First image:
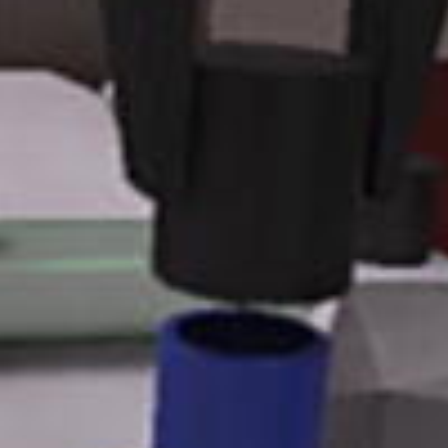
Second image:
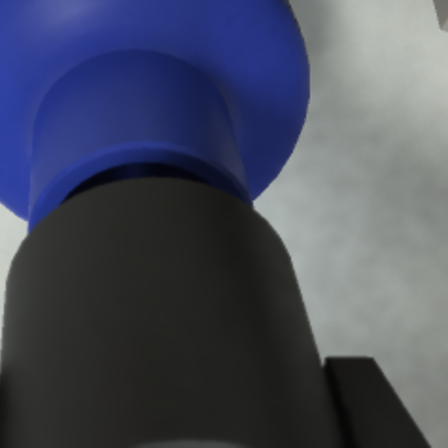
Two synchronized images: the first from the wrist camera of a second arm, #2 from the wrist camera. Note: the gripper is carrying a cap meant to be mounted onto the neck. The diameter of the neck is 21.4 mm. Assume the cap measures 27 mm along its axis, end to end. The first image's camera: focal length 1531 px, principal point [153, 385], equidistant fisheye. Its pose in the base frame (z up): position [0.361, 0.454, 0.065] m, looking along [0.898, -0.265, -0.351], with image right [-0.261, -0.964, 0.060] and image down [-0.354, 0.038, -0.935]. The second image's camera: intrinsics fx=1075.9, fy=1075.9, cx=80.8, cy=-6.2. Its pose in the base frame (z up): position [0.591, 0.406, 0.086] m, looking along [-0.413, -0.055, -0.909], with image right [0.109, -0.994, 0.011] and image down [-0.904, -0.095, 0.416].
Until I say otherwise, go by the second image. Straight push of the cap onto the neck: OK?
Yes. It's lined up and straight, so push it straight on.
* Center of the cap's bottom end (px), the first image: [251, 277]
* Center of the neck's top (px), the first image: [245, 332]
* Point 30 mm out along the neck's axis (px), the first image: [264, 93]
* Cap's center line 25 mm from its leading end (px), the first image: [267, 75]
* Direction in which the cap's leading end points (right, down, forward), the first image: [-0.06, 0.93, 0.35]
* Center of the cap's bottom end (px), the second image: [150, 296]
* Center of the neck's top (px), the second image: [142, 242]
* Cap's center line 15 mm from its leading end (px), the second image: [164, 433]
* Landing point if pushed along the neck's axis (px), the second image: [144, 244]
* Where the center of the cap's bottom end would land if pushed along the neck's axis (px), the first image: [246, 333]
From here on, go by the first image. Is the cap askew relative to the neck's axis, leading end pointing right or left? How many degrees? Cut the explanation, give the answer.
0°
